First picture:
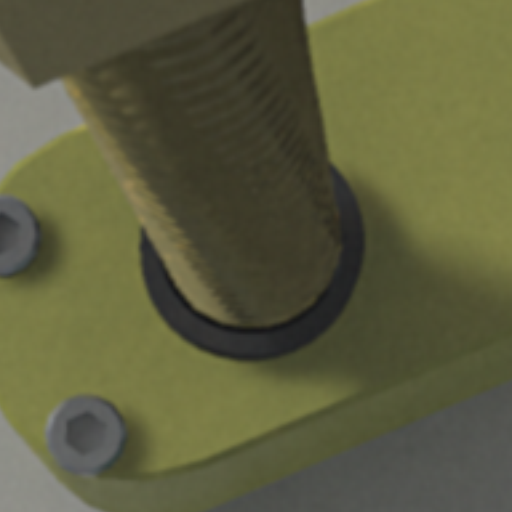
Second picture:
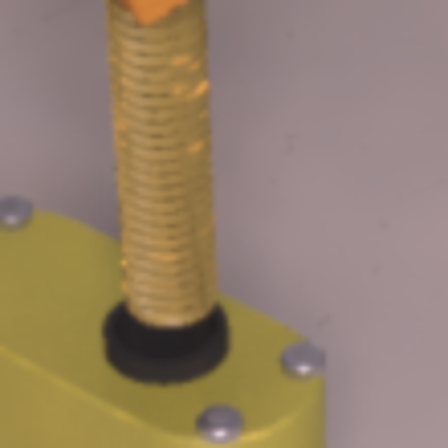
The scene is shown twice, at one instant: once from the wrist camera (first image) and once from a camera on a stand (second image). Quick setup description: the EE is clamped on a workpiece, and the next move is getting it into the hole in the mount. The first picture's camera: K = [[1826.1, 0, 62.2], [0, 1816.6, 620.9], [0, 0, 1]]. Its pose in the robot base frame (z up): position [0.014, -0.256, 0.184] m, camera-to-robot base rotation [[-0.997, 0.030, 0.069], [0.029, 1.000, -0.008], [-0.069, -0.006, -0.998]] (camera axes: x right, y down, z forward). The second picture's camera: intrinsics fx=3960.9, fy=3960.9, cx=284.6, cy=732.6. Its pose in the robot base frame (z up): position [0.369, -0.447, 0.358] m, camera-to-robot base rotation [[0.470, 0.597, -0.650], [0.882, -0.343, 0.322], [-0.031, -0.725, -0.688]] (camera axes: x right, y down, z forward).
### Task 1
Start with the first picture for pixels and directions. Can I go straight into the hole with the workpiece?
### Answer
Not yet. Swing the workpiece's back end 7° right and 3° down in the image, pivoting on its tip. Shift the workpiece 1.0 mm up in the image. Then guide it straight in.
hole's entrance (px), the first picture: [251, 242]
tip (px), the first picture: [255, 244]
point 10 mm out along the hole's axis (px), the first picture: [256, 210]
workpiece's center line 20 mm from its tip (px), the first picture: [223, 156]
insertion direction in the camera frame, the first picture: [0.07, 0.01, 1.00]
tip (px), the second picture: [171, 295]
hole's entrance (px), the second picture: [165, 326]
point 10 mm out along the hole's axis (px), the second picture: [161, 261]
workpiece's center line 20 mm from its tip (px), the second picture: [164, 177]
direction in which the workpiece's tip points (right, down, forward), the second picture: [0.02, 0.63, 0.78]
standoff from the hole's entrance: 4.4 mm
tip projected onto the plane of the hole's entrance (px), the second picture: [172, 323]
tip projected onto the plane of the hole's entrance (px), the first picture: [252, 257]
